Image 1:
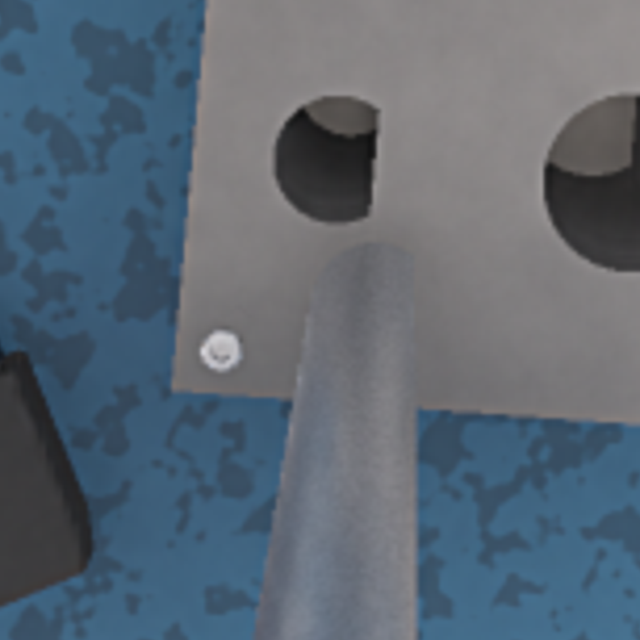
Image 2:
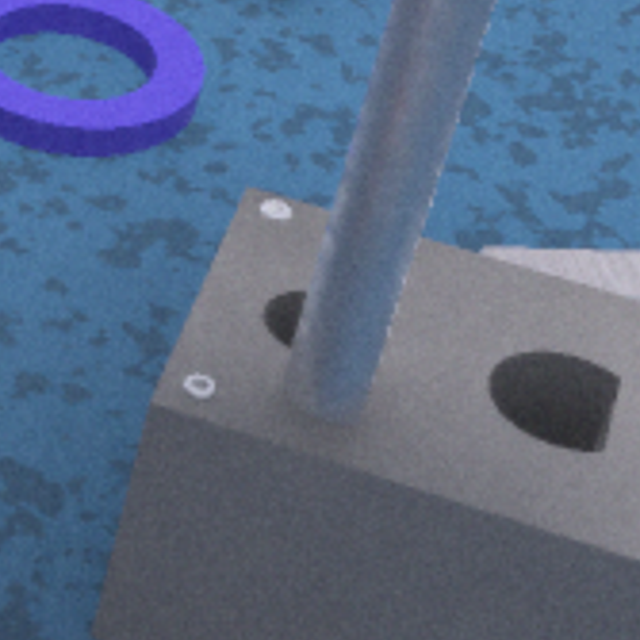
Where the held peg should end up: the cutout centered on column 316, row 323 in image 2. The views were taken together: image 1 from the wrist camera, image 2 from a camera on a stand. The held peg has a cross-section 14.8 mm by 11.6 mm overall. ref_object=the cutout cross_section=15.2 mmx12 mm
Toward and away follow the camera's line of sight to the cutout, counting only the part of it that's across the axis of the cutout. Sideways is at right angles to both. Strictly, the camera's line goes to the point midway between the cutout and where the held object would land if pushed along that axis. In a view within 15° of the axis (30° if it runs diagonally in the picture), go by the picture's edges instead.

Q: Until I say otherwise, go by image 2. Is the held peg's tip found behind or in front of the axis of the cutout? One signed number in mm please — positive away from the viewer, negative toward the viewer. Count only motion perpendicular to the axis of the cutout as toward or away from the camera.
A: -16.2

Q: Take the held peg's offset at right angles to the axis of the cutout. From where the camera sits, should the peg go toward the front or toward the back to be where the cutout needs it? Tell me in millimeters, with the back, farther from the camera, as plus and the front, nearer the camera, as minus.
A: +16.2 mm

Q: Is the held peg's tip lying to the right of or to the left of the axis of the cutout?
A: Right

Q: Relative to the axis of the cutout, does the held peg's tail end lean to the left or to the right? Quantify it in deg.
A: 0°
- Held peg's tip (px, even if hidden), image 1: (374, 303)
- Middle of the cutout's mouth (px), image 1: (337, 159)
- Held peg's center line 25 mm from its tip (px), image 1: (368, 396)
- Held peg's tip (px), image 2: (335, 393)
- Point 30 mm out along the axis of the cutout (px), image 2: (365, 158)
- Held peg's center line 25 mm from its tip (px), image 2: (378, 255)
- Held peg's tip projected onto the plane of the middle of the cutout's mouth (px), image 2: (333, 401)
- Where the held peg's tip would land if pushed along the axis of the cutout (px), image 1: (374, 298)
